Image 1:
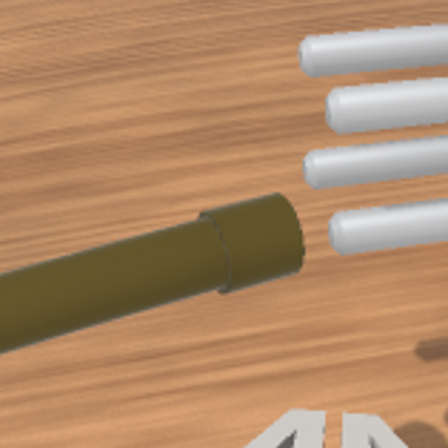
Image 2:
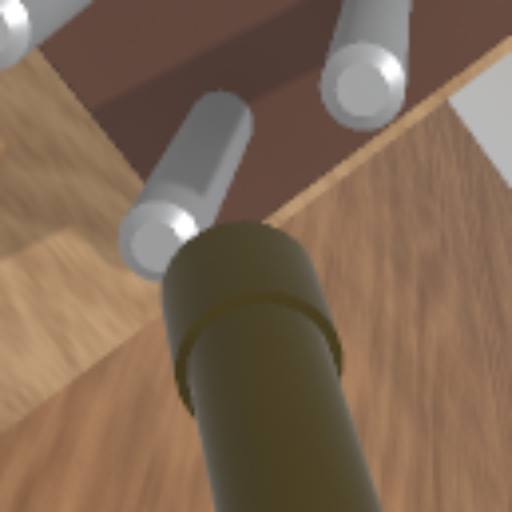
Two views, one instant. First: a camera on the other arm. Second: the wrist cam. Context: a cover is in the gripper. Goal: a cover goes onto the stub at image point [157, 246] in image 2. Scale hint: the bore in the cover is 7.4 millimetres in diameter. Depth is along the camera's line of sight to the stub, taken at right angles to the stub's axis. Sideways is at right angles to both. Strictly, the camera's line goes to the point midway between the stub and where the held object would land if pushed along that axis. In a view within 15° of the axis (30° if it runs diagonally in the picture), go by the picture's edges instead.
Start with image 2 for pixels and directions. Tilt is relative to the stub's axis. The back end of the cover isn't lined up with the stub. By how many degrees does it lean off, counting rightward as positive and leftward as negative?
+16°
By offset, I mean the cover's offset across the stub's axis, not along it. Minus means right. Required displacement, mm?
7 mm
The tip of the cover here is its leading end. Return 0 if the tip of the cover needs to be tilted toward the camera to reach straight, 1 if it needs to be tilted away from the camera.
1
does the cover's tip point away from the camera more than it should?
no
